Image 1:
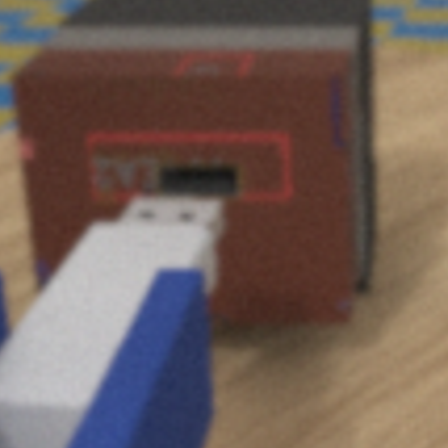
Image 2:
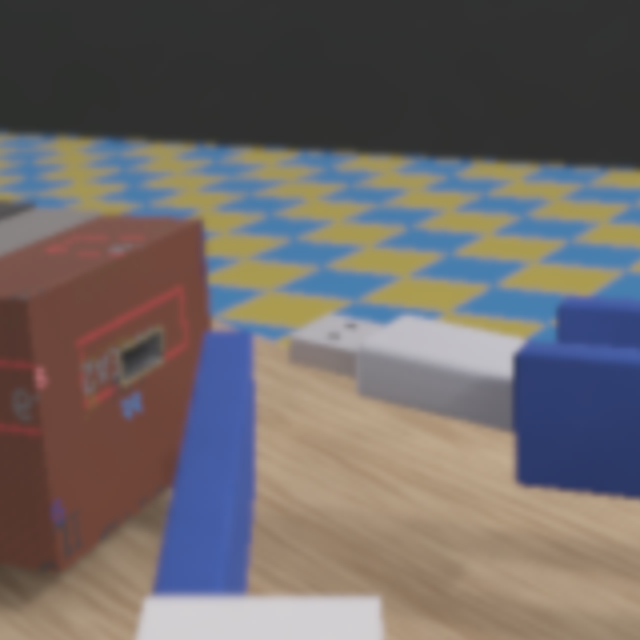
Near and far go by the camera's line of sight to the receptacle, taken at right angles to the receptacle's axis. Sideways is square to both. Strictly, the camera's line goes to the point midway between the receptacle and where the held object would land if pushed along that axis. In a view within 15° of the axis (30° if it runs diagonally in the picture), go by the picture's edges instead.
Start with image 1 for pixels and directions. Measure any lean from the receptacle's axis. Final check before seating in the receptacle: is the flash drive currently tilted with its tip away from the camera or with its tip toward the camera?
It is tilted with its tip 8° toward the camera.

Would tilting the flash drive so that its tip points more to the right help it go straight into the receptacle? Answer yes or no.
no

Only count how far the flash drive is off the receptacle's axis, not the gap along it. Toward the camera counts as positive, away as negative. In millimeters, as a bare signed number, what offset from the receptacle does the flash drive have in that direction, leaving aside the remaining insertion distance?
5

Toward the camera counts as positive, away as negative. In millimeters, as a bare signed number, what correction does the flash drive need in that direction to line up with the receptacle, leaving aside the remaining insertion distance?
-5

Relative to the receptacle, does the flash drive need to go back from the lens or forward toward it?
Back from the lens, 5 mm.
